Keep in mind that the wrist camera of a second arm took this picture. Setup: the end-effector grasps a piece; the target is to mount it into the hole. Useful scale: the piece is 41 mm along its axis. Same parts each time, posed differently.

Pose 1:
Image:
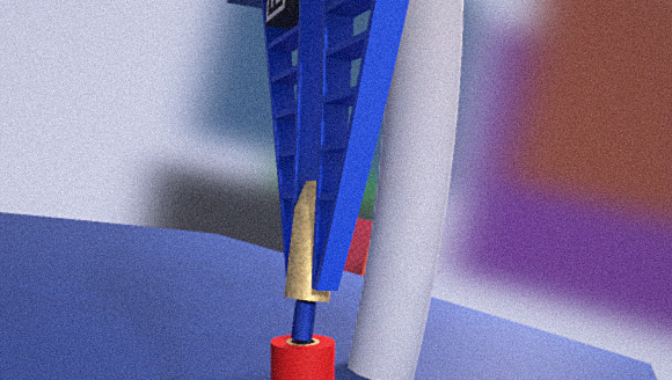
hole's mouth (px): (302,341)
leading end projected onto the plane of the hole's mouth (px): (301,344)

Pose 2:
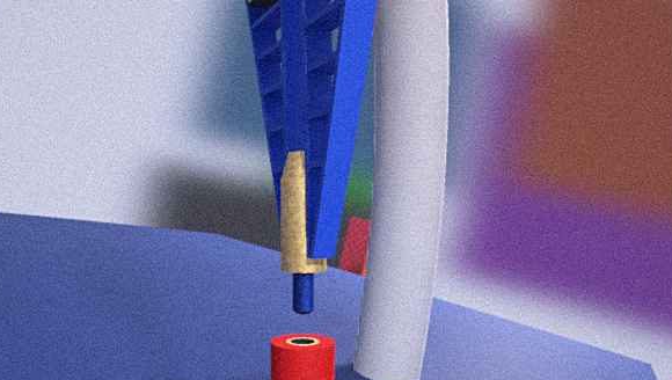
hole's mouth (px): (302,341)
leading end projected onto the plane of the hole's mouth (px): (302,341)

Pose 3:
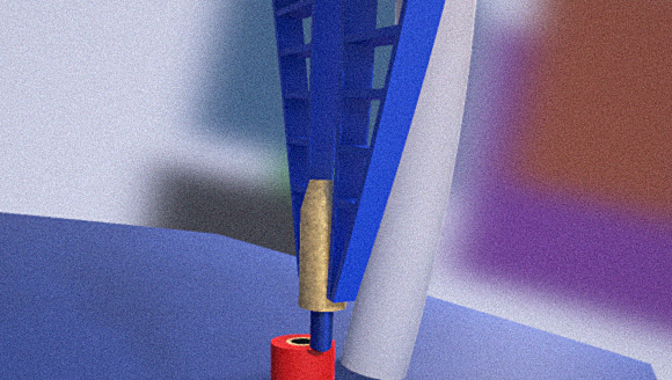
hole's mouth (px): (302,341)
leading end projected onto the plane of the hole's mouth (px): (320,350)

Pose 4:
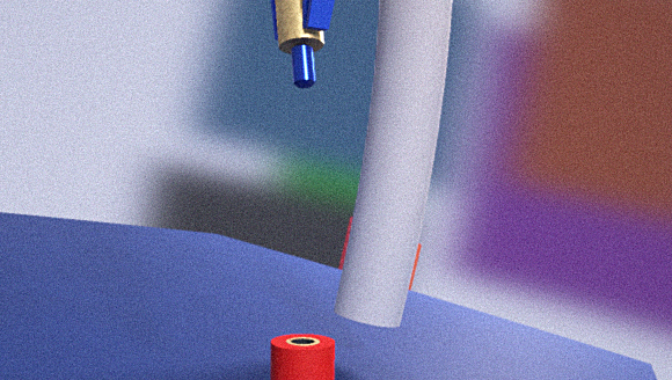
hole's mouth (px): (302,341)
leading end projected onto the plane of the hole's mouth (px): (304,343)

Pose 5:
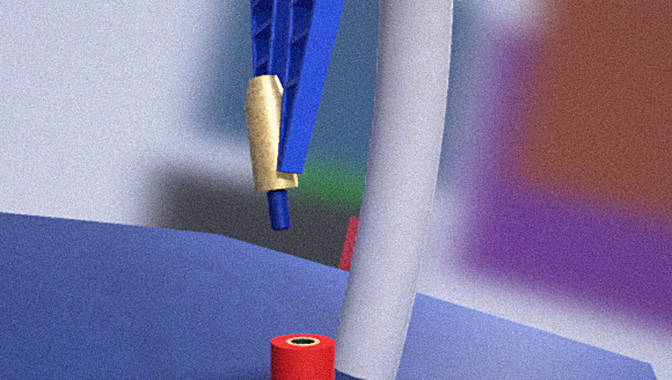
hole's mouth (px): (302,341)
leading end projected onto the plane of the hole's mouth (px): (281,334)

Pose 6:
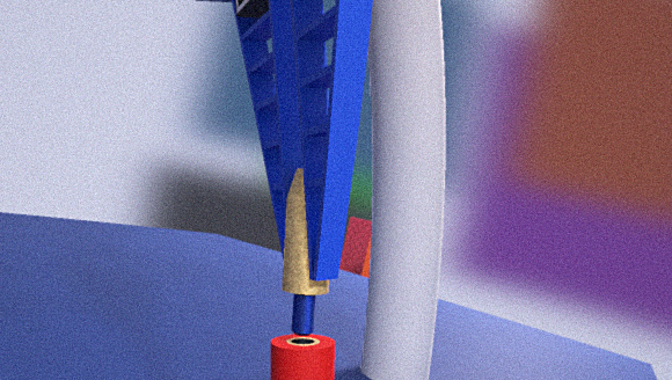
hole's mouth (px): (302,341)
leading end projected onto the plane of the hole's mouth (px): (301,346)

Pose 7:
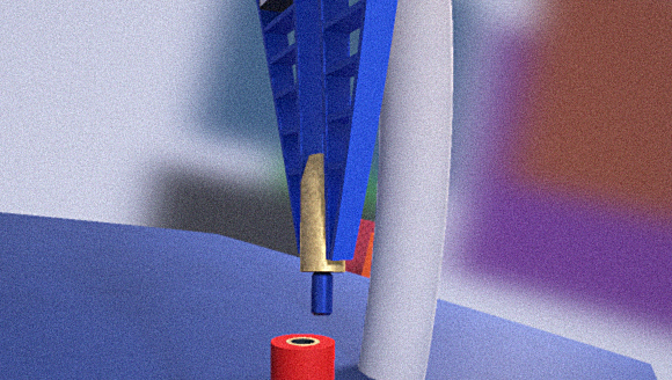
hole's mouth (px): (302,341)
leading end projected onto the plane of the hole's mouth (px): (321,343)

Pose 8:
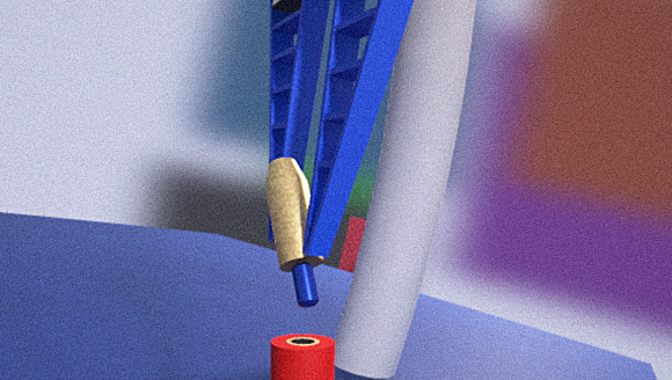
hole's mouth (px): (302,341)
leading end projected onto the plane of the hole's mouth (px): (308,343)
